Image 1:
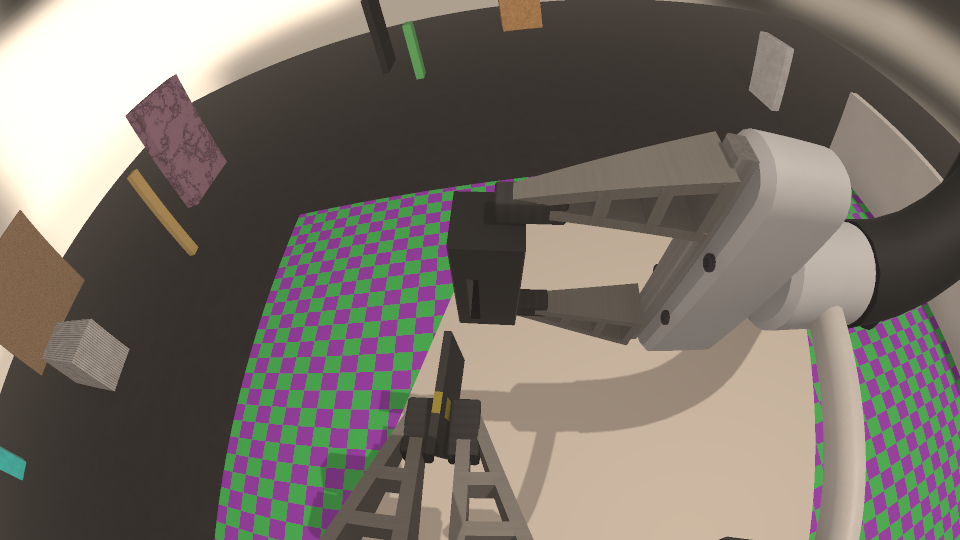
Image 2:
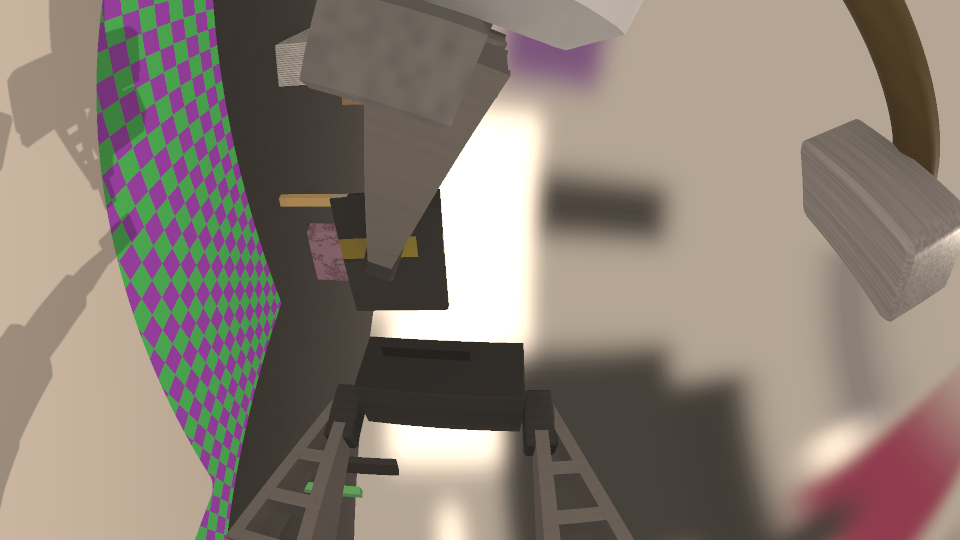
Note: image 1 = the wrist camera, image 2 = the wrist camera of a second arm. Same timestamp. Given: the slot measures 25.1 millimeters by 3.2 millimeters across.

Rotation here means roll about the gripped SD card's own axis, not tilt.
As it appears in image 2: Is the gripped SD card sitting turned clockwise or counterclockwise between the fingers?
counterclockwise
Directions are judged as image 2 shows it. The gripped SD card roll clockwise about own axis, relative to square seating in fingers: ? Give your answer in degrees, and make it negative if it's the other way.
-5
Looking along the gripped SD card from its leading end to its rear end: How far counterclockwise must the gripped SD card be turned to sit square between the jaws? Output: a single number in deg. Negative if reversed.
+5
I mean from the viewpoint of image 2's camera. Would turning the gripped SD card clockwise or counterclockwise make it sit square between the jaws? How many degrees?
clockwise, 5 degrees
